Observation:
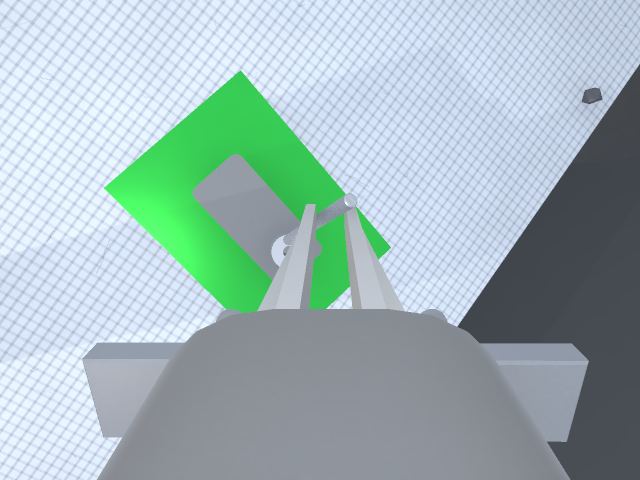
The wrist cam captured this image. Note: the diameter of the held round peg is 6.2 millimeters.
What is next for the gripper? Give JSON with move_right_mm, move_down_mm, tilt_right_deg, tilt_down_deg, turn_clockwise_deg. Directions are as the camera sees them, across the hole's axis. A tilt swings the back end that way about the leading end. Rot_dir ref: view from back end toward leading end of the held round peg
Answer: {"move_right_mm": 1.2, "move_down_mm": 7.6, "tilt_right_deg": -14, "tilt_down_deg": 18, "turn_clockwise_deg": 0}
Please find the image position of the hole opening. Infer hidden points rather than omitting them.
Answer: (289,251)
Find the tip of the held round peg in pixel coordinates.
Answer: (287,240)
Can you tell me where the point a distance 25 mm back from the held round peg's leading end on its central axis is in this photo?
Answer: (304,229)
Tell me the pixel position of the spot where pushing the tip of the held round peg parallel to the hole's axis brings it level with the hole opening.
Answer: (286,239)
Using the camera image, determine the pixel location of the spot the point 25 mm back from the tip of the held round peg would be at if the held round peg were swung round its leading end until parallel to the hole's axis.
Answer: (293,245)
